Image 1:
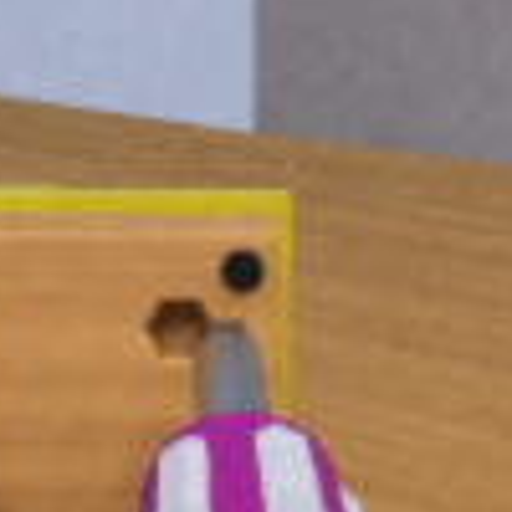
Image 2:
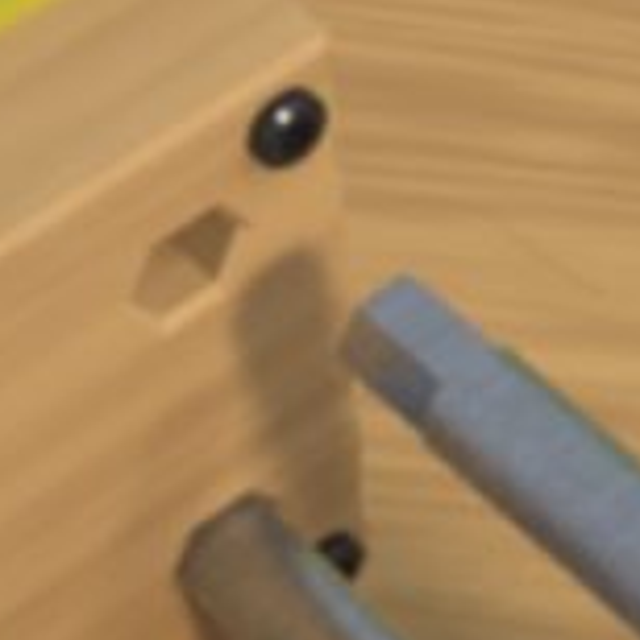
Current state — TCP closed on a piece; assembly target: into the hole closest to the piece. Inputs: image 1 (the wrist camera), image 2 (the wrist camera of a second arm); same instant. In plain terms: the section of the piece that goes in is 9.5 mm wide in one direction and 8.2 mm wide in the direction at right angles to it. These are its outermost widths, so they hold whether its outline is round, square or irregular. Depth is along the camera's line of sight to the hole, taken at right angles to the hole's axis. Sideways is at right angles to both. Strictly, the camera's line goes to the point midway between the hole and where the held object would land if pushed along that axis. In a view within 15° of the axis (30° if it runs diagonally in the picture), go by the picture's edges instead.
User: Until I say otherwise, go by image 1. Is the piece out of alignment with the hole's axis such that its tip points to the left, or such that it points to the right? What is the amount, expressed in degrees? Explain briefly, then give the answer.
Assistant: Tip at (225, 346)
50 mm back along its center line: (236, 462)
If it were straight, that would be at (230, 461)
The difference has a component of 5.9 px to the right
At about 9.25 px/mm, that's 5.9 / 9.25 = 0.6 mm
Its back end leans asin(0.6 / 50) = 1° that way, so its tip points to the left
Answer: left, 1°
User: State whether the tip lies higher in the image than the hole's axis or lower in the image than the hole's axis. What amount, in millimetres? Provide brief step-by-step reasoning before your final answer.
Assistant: Tip at (225, 346), hole at (179, 332)
Gap along the axis ≈ 14.2 mm
Pushed straight in, it lands at (223, 322)
Its miss has a component of 10.0 px toward the top of the picture
Scale that way ≈ 6.43 px/mm
Offset = 10.0 / 6.43 = 1.6 mm
Answer: higher, 1.6 mm
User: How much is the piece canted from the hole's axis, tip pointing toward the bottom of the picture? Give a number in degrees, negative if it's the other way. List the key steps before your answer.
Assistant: Tip at (225, 346)
50 mm back along its center line: (236, 462)
If it were straight, that would be at (230, 461)
The difference has a component of 1.6 px toward the bottom of the picture
At about 8.52 px/mm, that's 1.6 / 8.52 = 0.2 mm
Its back end leans asin(0.2 / 50) = 0° that way
Answer: 0
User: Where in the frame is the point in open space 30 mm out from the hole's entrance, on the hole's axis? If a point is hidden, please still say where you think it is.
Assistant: (175, 388)
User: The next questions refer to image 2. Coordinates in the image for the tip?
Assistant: (380, 320)
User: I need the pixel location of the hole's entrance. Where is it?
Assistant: (191, 270)
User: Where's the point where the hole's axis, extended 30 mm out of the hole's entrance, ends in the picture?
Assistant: (454, 511)
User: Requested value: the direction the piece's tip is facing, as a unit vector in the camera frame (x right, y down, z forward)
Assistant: [-0.69, -0.54, 0.49]
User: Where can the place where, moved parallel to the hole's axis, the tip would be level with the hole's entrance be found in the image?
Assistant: (258, 211)
